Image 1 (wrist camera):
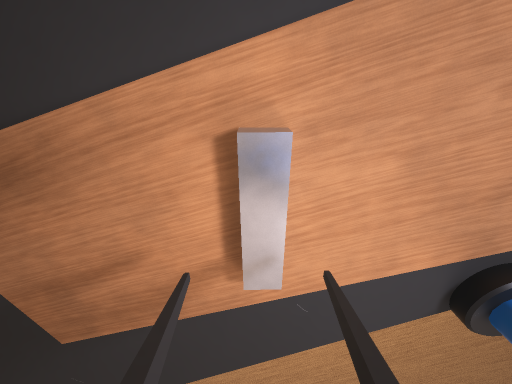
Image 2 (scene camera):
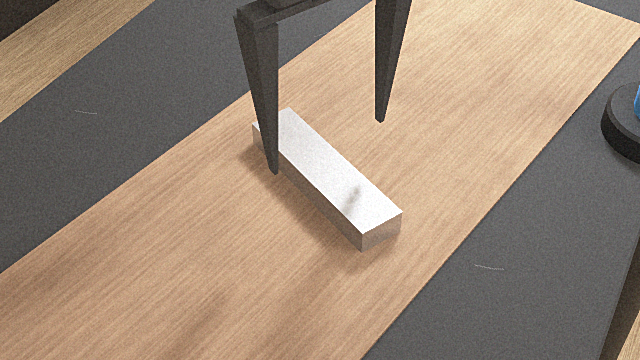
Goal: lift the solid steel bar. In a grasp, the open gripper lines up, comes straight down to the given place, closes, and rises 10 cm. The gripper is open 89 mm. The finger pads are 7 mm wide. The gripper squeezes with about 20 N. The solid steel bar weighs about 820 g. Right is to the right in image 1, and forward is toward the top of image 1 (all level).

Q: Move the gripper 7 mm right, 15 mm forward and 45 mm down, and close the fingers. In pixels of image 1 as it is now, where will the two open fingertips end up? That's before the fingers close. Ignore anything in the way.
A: [210, 219] and [317, 217]

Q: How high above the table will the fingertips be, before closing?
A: 9 mm

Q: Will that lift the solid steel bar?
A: Yes.
